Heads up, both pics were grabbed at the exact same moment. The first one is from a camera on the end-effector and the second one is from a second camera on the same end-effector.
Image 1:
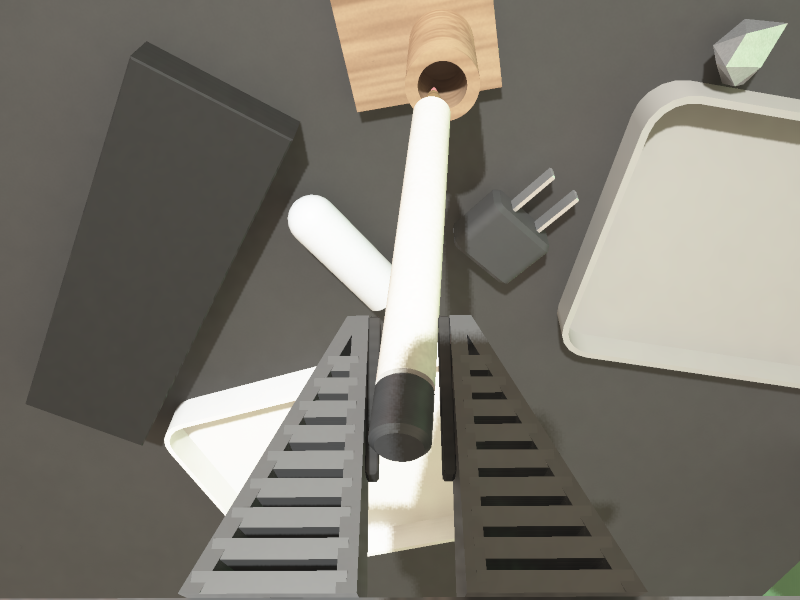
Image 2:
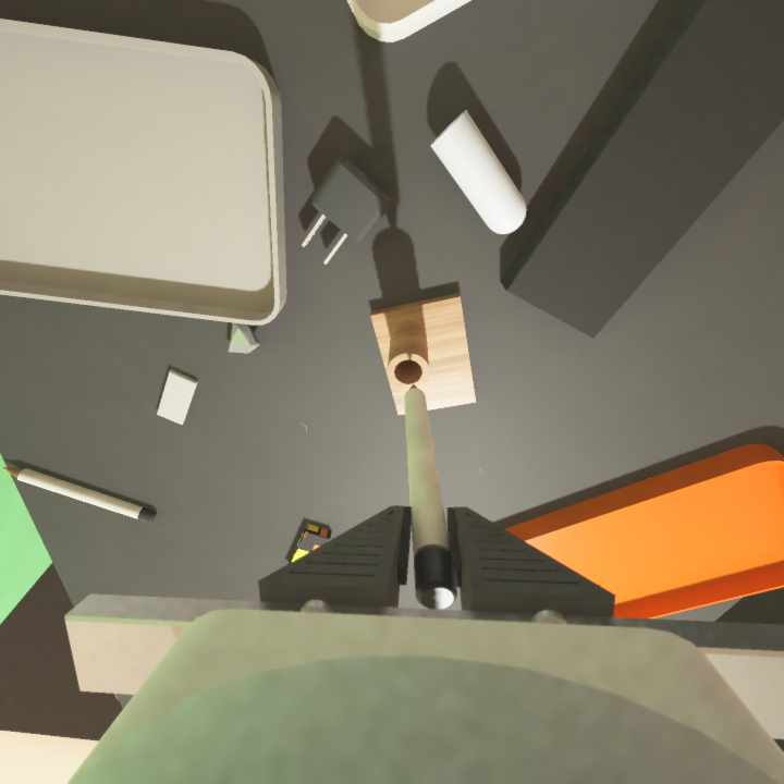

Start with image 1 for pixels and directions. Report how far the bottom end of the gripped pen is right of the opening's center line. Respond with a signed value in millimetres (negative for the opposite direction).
-2.2
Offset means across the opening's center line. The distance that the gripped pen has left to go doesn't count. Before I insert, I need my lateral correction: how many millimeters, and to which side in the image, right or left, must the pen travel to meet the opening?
2.2 mm, right
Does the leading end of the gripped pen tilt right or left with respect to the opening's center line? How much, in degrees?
3 deg right
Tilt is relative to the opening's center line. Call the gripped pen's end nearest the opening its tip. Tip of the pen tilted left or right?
Right
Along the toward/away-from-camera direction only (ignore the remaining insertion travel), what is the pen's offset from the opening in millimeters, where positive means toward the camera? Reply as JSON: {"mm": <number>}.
{"mm": 2.1}
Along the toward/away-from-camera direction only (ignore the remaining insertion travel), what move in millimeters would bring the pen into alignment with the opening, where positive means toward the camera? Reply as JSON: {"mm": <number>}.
{"mm": -2.1}
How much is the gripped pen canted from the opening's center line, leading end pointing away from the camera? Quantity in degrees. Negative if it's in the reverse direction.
-6
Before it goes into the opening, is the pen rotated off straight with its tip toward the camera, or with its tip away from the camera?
It's rotated with its tip toward the camera.
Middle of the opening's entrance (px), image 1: [442, 85]
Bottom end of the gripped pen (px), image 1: [434, 89]
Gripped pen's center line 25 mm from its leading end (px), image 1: [429, 140]
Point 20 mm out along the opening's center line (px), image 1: [443, 115]
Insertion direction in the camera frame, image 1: [0.04, -0.61, 0.79]
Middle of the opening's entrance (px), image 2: [408, 372]
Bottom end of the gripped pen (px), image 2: [413, 384]
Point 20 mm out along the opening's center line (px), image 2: [408, 395]
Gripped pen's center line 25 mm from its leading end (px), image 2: [416, 411]
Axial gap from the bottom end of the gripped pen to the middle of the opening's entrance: 8.0 mm
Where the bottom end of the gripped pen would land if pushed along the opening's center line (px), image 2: [413, 375]
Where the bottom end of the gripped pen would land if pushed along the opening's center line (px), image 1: [434, 78]
